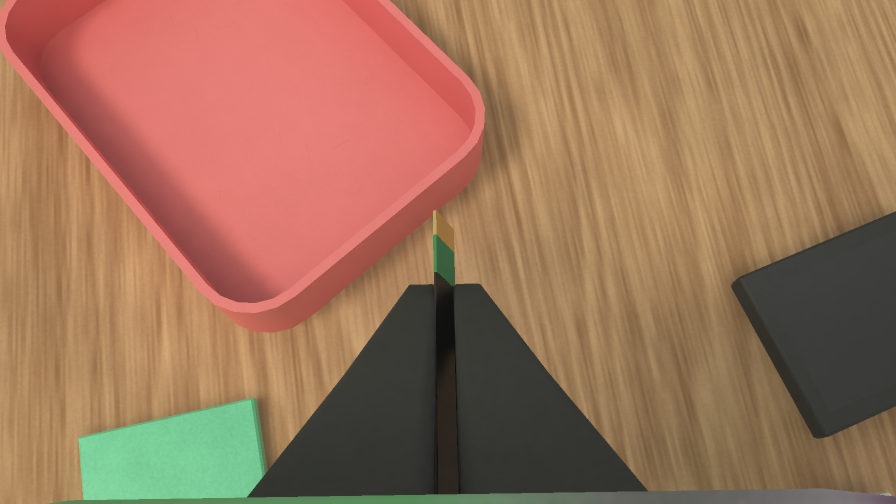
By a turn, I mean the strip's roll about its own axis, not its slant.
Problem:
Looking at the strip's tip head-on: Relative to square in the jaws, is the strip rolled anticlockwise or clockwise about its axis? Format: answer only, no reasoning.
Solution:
Clockwise
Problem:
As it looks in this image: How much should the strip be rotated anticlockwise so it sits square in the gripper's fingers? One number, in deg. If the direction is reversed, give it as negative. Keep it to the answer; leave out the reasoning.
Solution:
-22
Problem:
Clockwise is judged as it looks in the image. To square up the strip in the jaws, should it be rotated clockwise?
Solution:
Yes
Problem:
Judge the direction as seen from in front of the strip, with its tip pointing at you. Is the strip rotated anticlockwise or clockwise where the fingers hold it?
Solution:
Clockwise
